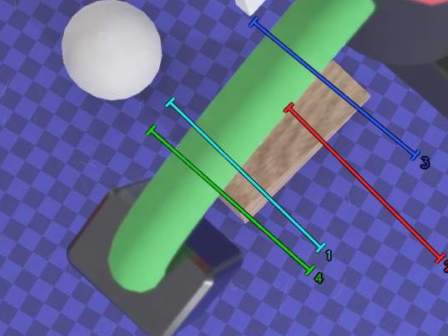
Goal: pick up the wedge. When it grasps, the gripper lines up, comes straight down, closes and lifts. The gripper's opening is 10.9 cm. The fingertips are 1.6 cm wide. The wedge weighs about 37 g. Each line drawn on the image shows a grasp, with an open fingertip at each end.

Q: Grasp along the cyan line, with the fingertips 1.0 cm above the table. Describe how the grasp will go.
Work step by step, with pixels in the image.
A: Open fingertips: [170, 102] and [320, 247]
Way in: clear.
The fingers overlap it by 3.1 cm from their tips.
Width at the pads: 2.7 cm
Once gripped, the pads press on it head-on.
Weight: about 37 g
Center of mass: [270, 155], 1.6 cm horizontally from the middle of where it's gripped
The pads can hold that.
Answer: It's held firmly, and lifts cleanly.
